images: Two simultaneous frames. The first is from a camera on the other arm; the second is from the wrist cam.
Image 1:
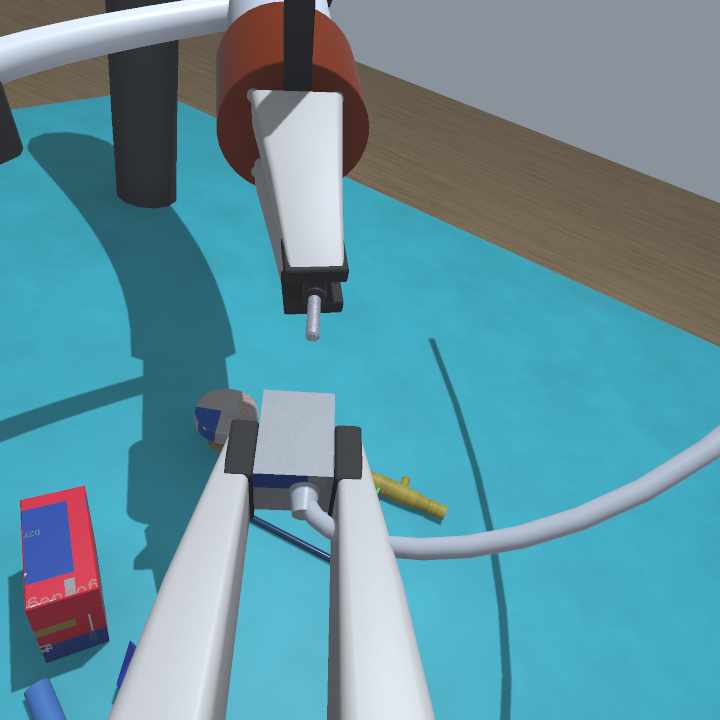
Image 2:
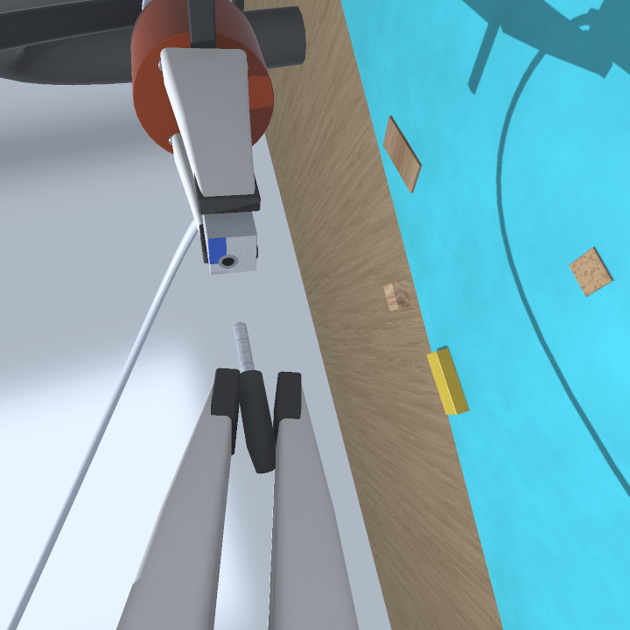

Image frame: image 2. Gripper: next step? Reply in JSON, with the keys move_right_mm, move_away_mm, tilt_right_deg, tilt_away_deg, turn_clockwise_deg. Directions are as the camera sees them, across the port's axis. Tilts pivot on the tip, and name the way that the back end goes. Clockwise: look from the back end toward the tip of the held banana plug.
{"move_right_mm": 0.0, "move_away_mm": 0.0, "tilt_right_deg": 0, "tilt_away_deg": 0, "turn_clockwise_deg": 0}
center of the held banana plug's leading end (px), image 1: [312, 338]
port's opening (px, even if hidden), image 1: [308, 407]
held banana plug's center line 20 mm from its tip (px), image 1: [314, 294]
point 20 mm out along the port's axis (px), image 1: [311, 352]
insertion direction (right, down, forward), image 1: [0.03, 0.72, -0.70]
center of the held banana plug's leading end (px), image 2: [239, 324]
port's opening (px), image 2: [228, 261]
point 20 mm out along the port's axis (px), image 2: [236, 309]
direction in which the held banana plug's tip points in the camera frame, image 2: [-0.24, -0.81, 0.54]
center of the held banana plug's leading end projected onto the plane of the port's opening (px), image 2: [228, 261]
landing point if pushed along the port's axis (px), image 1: [308, 407]
